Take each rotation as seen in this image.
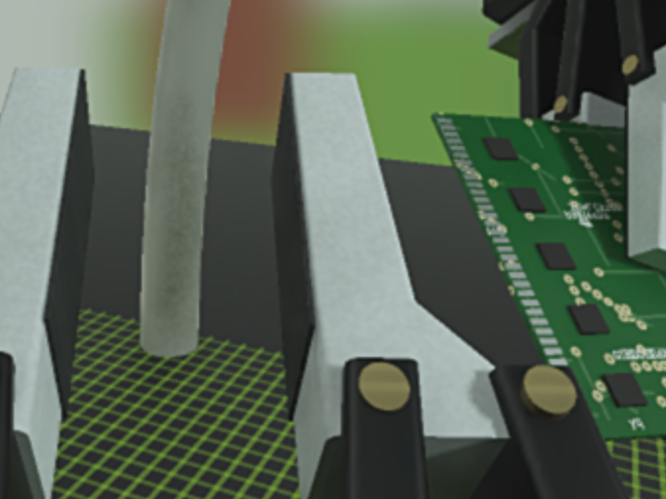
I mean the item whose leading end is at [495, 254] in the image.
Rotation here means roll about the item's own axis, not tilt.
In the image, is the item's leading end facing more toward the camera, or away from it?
Toward
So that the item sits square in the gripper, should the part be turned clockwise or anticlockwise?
Clockwise
